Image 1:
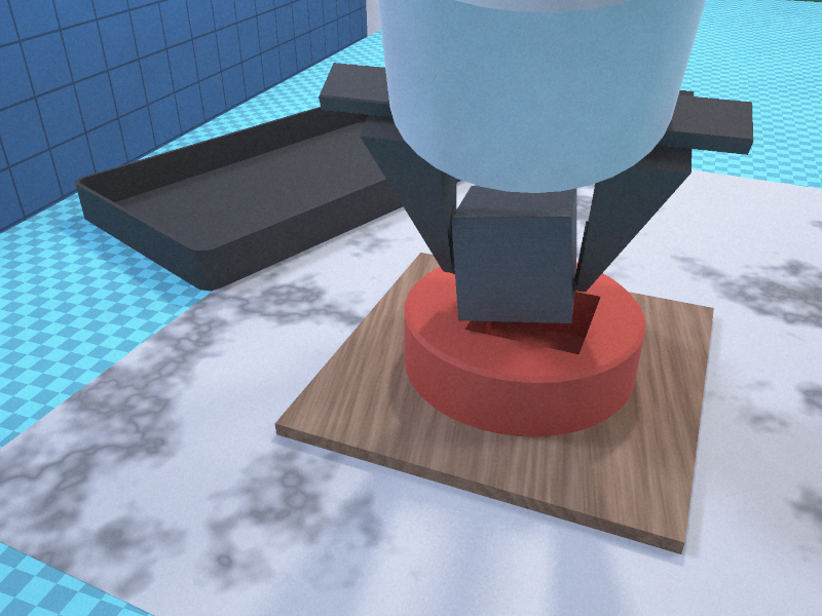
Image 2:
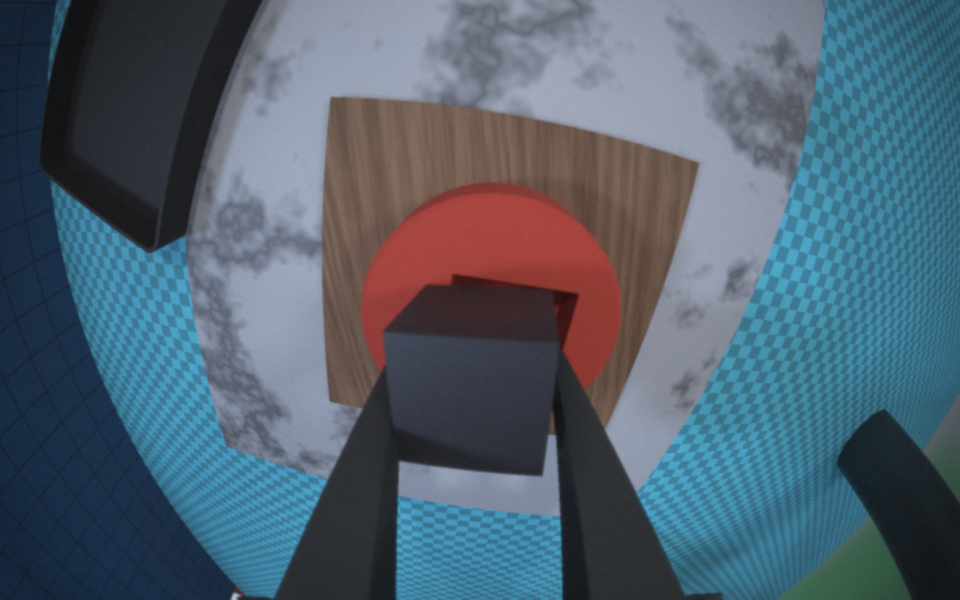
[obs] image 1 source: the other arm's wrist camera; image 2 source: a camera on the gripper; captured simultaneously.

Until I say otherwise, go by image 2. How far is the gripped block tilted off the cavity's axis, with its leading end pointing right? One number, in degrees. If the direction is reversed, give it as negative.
6

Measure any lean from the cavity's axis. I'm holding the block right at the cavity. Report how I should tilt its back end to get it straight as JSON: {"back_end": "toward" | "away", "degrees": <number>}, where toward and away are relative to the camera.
{"back_end": "away", "degrees": 7}

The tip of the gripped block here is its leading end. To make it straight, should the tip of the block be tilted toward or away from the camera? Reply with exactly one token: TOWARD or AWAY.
TOWARD

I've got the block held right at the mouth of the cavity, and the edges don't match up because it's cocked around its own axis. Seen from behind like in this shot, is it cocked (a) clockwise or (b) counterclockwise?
b

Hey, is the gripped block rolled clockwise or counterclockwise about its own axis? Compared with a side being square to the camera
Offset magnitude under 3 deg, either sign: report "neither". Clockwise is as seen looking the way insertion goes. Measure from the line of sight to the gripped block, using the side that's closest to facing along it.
counterclockwise

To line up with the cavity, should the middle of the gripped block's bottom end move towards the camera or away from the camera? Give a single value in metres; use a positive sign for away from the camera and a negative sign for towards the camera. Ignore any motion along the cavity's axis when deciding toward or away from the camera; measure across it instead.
0.0009

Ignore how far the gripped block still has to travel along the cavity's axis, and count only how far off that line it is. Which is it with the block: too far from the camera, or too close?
Too close to the camera, 0.9 mm.
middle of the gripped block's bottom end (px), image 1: (520, 299)
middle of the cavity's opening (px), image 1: (535, 312)
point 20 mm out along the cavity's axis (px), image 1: (539, 269)
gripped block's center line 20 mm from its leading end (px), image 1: (518, 253)
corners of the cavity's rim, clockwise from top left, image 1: (497, 276), (600, 296), (579, 354), (464, 329)
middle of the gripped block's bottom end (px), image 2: (487, 344)
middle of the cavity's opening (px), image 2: (505, 339)
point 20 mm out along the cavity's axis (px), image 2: (507, 371)
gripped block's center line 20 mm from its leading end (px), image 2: (479, 372)
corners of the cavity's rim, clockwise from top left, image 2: (452, 273), (579, 293), (549, 393), (438, 378)
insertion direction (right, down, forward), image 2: [0.03, -0.43, 0.90]
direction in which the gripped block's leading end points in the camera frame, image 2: [0.14, -0.32, 0.94]
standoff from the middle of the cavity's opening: 0.0050 m
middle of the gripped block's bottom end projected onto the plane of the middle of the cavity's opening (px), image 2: (487, 337)
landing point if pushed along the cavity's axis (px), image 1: (519, 309)
